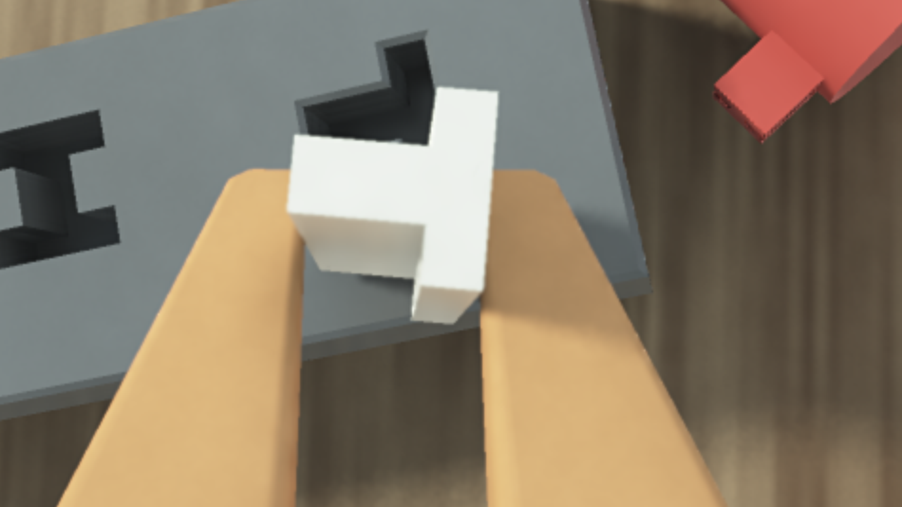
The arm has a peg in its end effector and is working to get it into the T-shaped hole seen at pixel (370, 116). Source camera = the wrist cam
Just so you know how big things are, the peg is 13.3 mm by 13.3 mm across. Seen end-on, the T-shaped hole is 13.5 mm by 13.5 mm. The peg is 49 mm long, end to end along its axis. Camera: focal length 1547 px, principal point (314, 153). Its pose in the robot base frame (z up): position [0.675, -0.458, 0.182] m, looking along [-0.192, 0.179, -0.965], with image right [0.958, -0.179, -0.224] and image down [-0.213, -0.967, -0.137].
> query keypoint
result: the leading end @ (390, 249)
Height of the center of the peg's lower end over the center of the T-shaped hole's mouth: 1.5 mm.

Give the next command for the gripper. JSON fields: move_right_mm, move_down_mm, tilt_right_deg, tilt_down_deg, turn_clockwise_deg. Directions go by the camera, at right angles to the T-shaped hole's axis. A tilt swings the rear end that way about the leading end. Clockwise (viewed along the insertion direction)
{"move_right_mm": -2.2, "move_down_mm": -13.5, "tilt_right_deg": -10, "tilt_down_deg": 1, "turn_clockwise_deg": -16}
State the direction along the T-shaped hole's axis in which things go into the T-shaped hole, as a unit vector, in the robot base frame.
[0.00, 0.00, -1.00]
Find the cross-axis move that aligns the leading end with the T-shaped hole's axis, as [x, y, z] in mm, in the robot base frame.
[0.3, 13.6, 0.0]
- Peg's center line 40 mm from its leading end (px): (390, 198)
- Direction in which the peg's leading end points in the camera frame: [0.05, 0.15, 0.99]
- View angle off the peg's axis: 5°
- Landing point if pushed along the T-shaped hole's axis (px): (393, 250)
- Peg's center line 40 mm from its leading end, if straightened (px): (293, 207)
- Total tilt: 10°
